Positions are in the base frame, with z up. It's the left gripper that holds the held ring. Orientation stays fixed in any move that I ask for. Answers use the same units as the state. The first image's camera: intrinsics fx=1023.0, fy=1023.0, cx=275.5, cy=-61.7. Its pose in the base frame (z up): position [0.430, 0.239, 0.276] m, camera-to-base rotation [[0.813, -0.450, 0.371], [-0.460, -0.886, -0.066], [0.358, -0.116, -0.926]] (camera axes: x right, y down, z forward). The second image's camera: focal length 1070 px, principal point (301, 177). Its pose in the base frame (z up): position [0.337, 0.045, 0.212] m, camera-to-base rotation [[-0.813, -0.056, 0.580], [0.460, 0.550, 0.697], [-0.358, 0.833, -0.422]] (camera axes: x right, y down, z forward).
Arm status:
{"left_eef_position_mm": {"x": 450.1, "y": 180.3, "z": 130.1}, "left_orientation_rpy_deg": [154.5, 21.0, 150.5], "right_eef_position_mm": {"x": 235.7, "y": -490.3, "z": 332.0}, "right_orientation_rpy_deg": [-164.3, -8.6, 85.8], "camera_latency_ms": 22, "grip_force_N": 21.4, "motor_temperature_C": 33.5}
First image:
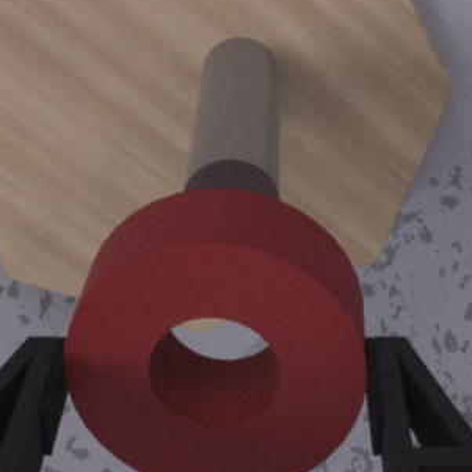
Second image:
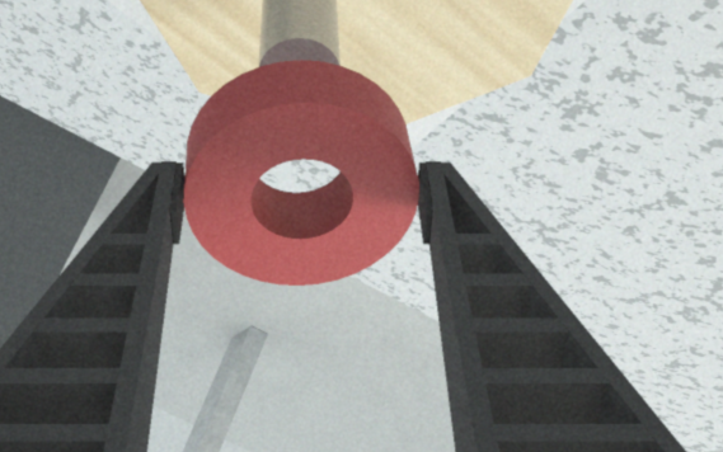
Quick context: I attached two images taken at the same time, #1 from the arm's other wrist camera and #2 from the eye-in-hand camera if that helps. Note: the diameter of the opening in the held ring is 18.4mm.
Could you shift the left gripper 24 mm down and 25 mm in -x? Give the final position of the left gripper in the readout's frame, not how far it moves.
{"x": 425.1, "y": 180.3, "z": 106.1}

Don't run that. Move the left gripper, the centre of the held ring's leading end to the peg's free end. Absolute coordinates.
{"x": 464.1, "y": 186.7, "z": 106.0}
